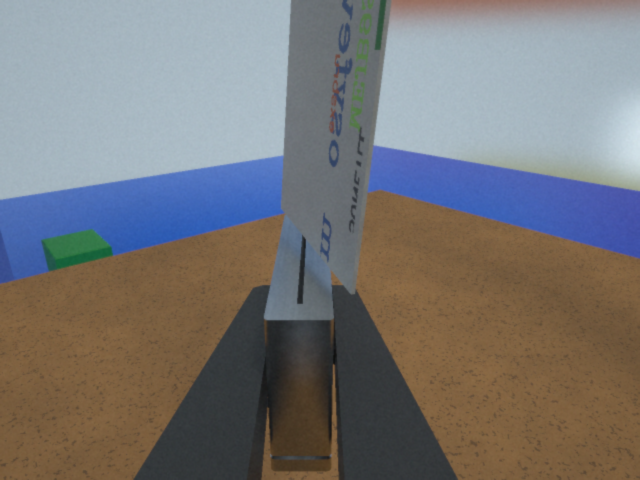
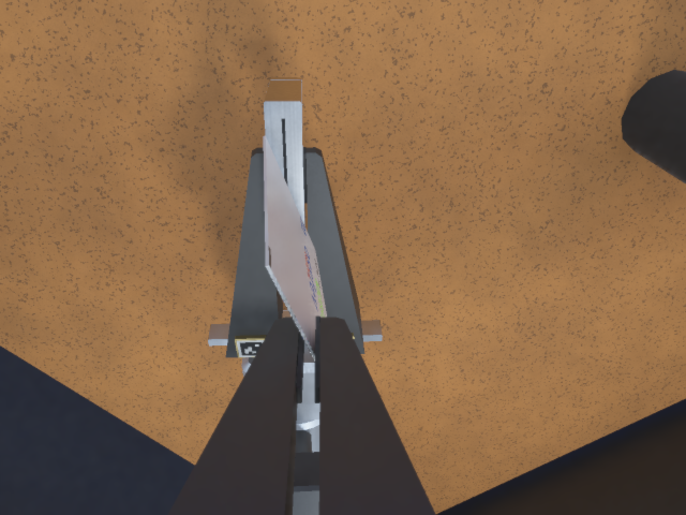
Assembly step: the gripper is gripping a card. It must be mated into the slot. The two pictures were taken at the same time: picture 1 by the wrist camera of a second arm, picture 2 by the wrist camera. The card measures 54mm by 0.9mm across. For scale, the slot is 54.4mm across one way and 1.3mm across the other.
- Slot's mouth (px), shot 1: [303, 253]
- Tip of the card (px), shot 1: [310, 243]
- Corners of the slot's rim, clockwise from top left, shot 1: [303, 221], [307, 221], [302, 301], [296, 301]
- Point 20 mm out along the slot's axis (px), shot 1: [302, 179]
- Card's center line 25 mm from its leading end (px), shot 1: [318, 145]
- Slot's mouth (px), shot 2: [286, 186]
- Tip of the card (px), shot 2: [291, 197]
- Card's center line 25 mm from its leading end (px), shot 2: [294, 228]
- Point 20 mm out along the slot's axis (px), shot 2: [284, 208]
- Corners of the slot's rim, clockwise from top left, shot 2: [281, 121], [284, 121], [290, 242], [287, 242]
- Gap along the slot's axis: 4 mm
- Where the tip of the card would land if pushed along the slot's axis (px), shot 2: [291, 192]
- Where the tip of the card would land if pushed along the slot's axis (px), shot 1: [310, 258]

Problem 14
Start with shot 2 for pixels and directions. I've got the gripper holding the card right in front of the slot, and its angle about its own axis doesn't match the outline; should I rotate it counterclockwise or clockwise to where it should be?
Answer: Rotate it 19° clockwise.

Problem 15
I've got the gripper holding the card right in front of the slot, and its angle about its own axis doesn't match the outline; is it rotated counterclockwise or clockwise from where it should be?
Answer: It's rotated 19° counterclockwise from where it should be.

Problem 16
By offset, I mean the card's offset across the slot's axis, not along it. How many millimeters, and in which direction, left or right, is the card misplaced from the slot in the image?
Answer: 2 mm, right

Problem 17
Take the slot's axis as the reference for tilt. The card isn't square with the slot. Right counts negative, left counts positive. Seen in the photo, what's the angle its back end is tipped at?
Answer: -4°

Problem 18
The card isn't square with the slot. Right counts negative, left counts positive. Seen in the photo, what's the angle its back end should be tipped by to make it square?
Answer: 4°

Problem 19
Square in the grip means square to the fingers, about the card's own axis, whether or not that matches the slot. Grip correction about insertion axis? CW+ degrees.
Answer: +19°

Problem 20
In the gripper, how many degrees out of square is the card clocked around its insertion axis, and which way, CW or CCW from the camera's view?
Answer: 19° CCW

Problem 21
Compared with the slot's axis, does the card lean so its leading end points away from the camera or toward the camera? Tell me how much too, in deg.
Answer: 1 degree toward

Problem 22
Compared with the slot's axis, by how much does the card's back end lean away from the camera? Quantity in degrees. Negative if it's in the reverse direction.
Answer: 1

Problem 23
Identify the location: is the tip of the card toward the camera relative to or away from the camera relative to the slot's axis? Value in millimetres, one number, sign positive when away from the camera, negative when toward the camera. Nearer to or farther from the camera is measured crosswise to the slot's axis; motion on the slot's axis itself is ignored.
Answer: 3

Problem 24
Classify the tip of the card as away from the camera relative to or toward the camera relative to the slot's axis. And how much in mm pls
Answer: 3 mm away
